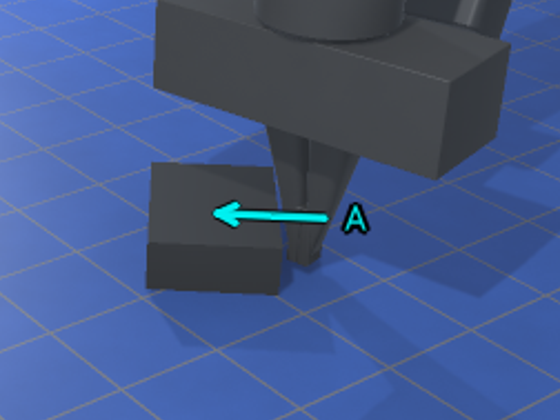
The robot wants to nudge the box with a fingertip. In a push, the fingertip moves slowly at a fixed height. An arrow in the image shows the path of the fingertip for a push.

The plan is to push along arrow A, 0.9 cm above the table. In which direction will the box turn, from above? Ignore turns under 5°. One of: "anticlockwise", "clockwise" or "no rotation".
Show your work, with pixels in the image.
The push goes from (324, 218) to (218, 213).
In the image, it goes mostly left.
The center of mass is at (211, 225). Projected to the push's height, it's at (211, 231).
The push's line passes above the center of mass.
Pushing left, above the center of mass, turns it counterclockwise.
Answer: anticlockwise
